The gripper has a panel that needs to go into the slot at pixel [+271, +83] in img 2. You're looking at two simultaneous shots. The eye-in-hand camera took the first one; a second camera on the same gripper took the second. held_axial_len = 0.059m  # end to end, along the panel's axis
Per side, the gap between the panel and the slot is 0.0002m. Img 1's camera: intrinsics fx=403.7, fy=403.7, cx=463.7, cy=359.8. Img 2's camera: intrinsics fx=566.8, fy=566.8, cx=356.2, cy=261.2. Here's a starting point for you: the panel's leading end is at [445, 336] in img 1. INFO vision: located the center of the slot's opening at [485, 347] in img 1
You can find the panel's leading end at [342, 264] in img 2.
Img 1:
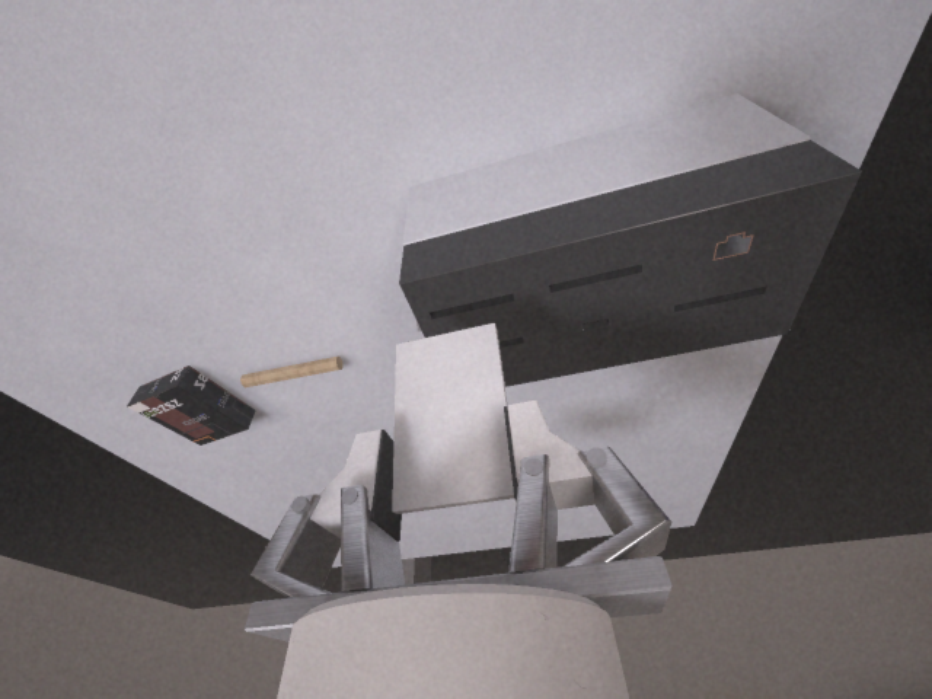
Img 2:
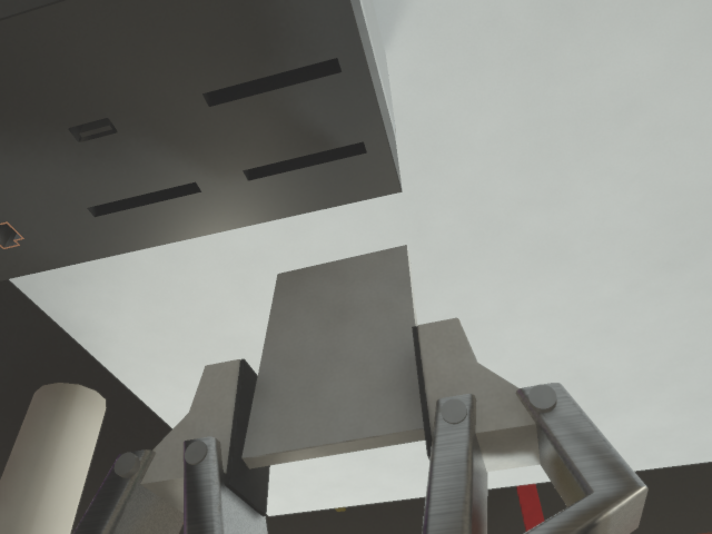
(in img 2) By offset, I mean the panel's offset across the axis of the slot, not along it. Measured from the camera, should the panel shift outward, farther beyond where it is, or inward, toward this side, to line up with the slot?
Inward

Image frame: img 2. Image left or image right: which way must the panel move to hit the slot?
Image left

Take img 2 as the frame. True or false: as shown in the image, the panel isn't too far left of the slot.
True

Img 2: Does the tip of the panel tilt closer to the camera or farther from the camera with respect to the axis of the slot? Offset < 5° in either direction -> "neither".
farther

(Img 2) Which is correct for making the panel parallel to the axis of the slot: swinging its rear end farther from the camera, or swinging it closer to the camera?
farther

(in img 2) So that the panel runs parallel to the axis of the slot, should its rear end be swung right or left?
right

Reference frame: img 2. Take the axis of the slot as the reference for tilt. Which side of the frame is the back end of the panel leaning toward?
Left
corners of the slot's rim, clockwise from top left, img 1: [446, 352], [522, 336], [524, 342], [449, 358]
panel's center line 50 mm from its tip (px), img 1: [453, 474]
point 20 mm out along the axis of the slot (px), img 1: [487, 380]
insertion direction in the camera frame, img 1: [-0.03, -0.74, 0.68]
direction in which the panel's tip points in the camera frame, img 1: [-0.07, -0.85, 0.53]
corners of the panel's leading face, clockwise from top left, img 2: [277, 273], [406, 244], [409, 254], [282, 283]
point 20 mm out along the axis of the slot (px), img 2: [265, 127]
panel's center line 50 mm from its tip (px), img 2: [335, 413]
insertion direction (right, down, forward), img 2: [-0.03, -0.74, 0.68]
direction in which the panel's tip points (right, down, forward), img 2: [0.01, -0.60, 0.80]
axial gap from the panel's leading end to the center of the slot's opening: 30.3 mm
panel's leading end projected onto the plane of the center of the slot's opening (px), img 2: [341, 192]
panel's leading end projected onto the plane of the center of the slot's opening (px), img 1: [445, 285]

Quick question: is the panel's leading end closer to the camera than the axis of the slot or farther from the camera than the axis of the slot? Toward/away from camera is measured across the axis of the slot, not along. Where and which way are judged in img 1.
closer

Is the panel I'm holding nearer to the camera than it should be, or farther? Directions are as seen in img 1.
It's nearer than it should be.
